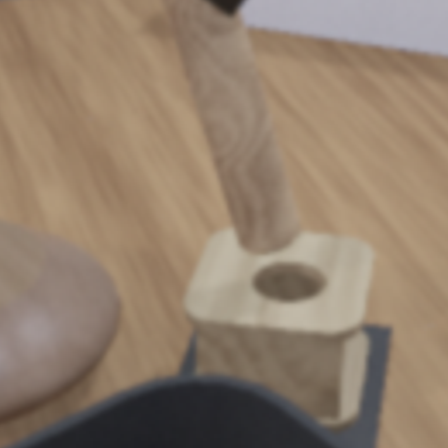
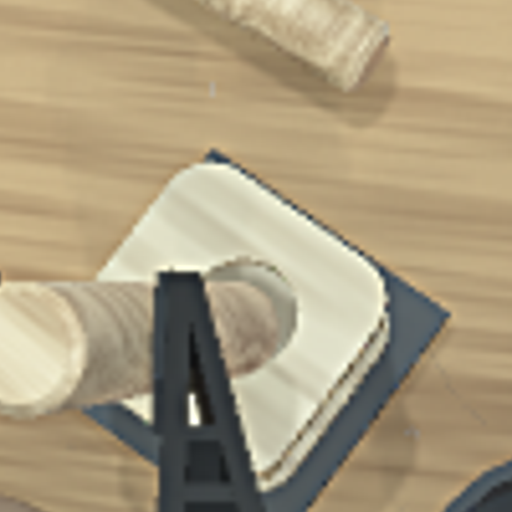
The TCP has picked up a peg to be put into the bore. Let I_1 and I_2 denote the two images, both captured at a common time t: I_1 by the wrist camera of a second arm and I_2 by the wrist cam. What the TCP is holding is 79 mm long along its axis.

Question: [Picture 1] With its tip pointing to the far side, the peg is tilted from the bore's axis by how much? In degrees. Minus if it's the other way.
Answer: -4

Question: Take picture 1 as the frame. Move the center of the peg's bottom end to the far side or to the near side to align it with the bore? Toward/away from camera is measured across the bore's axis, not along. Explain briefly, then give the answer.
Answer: Tip at [271, 241], bore at [288, 281]
Gap along the axis ≈ 11.6 mm
Pushed straight in, it lands at [271, 286]
Its miss has a component of 5.3 px to the near side
Scale that way ≈ 2.49 px/mm
Offset = 5.3 / 2.49 = 2.1 mm
So: far side

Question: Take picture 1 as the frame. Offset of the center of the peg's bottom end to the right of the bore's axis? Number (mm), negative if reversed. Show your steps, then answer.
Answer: Tip at [271, 241], bore at [288, 281]
Gap along the axis ≈ 11.6 mm
Pushed straight in, it lands at [271, 286]
Its miss has a component of 17.2 px left
Scale that way ≈ 4.52 px/mm
Offset = 17.2 / 4.52 = 3.8 mm
So: -3.8
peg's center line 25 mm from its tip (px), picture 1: [240, 134]
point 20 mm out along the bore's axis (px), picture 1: [289, 202]
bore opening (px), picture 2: [242, 313]
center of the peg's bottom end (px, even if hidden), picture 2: [235, 329]
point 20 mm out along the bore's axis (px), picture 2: [228, 288]
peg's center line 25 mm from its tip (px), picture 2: [181, 334]
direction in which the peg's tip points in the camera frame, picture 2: [0.28, 0.15, 0.95]
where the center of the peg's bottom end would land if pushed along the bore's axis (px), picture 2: [242, 342]
